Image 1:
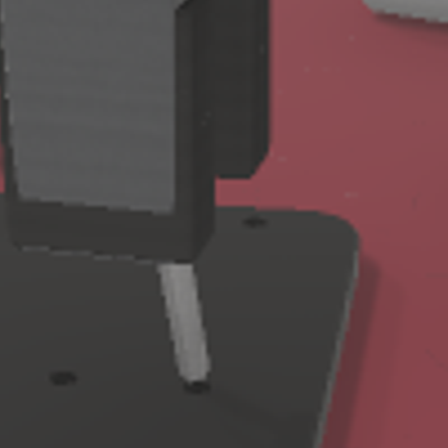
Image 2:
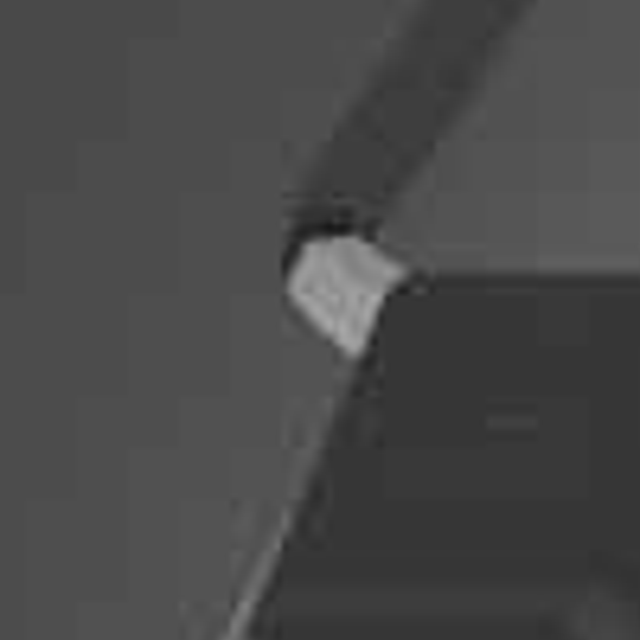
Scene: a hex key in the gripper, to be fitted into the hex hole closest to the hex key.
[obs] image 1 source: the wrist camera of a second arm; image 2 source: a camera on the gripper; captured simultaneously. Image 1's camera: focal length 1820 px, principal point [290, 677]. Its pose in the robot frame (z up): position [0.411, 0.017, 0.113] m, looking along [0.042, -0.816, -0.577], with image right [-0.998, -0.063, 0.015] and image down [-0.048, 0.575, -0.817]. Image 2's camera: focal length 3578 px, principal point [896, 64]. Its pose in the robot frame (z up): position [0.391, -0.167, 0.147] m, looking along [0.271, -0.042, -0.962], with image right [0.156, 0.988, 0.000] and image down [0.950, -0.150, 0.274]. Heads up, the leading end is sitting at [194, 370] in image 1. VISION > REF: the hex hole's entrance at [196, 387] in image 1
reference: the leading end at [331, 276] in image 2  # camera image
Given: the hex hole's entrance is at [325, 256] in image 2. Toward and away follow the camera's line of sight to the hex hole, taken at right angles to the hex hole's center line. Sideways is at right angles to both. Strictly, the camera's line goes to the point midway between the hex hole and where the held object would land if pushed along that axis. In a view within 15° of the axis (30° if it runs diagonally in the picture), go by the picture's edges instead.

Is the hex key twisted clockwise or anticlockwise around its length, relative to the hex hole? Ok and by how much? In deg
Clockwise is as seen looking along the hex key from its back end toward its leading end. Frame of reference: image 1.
6 degrees clockwise
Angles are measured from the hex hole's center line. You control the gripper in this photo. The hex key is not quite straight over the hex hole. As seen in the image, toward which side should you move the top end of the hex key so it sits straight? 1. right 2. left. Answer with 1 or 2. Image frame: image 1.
1
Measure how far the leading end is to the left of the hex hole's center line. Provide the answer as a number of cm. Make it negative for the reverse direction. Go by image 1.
+0.02
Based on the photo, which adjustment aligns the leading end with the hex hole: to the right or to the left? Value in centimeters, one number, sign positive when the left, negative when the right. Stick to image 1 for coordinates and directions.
-0.02
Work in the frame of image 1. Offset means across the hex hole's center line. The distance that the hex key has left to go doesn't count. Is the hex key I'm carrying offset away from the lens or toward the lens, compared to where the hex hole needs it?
It's offset toward the lens.
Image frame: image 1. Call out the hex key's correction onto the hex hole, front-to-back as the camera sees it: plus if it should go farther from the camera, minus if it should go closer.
+0.6 mm
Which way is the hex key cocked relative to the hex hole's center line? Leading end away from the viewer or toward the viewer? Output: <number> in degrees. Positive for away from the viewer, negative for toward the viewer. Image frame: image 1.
+28
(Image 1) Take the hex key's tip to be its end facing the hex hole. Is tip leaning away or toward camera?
away
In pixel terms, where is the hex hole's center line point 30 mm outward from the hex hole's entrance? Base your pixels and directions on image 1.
[192, 162]
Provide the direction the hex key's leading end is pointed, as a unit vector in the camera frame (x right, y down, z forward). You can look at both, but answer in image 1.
[0.06, 0.44, 0.89]
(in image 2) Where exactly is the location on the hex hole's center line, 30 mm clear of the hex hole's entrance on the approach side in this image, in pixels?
[188, 549]
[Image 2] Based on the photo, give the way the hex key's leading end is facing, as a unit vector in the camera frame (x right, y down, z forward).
[-0.48, -0.21, 0.85]
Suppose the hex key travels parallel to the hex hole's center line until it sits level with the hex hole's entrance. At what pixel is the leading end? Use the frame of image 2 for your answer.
[341, 255]
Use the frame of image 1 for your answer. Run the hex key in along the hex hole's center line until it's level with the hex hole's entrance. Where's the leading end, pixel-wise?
[195, 389]
